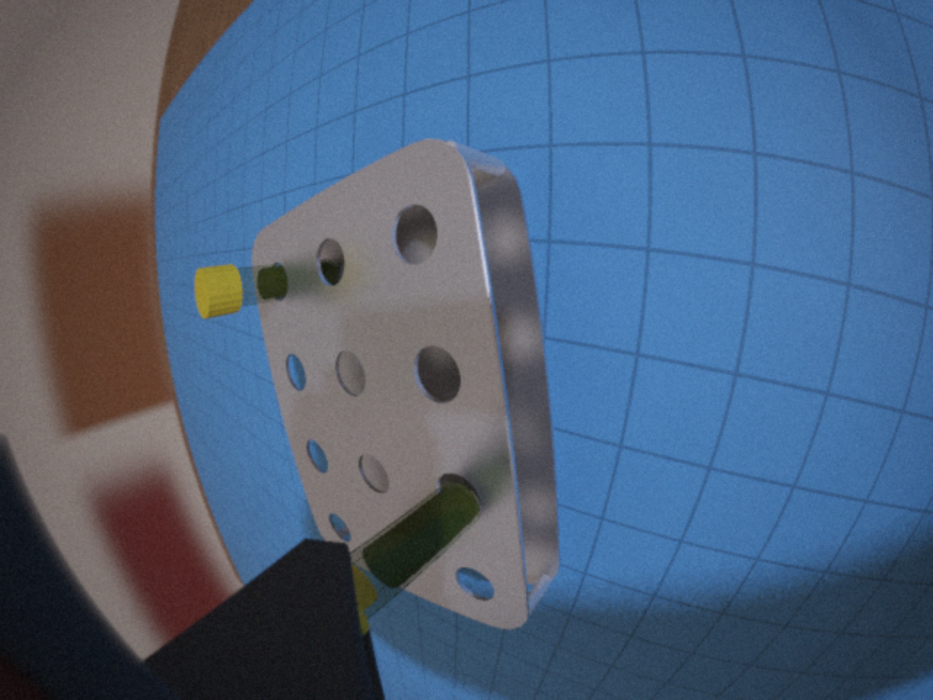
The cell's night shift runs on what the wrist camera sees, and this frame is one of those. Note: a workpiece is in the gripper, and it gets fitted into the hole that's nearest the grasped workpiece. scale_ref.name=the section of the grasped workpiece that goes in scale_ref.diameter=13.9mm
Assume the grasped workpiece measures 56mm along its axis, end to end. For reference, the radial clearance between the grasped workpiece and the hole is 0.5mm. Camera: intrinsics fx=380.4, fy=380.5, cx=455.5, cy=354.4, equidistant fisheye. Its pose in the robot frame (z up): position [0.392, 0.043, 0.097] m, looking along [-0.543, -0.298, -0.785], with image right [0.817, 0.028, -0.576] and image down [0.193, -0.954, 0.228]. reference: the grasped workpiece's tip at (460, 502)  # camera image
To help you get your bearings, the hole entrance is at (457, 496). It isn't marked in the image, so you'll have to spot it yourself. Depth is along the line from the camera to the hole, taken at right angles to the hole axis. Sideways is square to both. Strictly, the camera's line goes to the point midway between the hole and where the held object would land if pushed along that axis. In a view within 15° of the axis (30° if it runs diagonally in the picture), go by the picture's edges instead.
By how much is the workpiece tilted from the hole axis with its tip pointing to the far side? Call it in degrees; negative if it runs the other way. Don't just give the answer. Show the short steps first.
If it were straight, the workpiece would be seen about 50° from end-on
It's seen about 50° from end-on
Its rear end leans 50 - 50 = 0°
Final answer: 0

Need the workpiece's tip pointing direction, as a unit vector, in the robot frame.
[0.00, 0.00, -1.00]

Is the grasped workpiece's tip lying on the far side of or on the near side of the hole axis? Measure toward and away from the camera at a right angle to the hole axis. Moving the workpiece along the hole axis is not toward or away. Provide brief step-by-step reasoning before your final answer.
Tip at (460, 502), hole at (457, 496)
Gap along the axis ≈ 1.6 mm
Pushed straight in, it lands at (464, 499)
Its miss has a component of 3.0 px to the near side
Scale that way ≈ 2.33 px/mm
Offset = 3.0 / 2.33 = 1.3 mm
Final answer: Near side

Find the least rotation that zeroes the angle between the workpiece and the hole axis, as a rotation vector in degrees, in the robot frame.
[0, 0, 0]

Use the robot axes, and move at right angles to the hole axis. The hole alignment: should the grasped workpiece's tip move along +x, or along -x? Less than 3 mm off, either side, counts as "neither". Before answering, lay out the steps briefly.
Move toward the bottom of the picture ≈ -1.8 mm, along [0.83, -0.56, 0.00]
Move to the far side ≈ 1.3 mm, along [-0.56, -0.83, 0.00]
x: -1.8 × 0.83 + 1.3 × -0.56 = -2.2 mm
Final answer: neither

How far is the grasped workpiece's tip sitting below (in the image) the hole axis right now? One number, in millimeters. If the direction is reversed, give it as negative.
1.8

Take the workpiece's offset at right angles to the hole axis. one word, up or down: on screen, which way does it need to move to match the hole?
up

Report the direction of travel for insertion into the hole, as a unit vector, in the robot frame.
[0.00, 0.00, -1.00]
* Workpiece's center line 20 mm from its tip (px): (413, 542)
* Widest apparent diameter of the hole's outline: 53 px
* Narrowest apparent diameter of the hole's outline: 35 px
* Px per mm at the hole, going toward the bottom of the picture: 3.5
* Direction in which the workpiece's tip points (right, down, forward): [0.58, -0.23, 0.79]
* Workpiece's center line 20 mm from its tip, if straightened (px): (413, 542)
